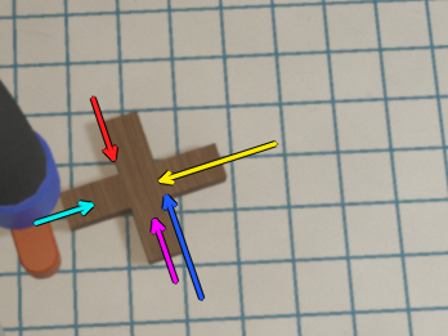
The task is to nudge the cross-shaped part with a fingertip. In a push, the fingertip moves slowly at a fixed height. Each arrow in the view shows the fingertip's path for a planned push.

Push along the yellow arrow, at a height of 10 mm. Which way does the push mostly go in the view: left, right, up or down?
left

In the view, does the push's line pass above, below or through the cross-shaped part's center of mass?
Through it

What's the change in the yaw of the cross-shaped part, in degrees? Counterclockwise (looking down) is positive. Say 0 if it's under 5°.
0
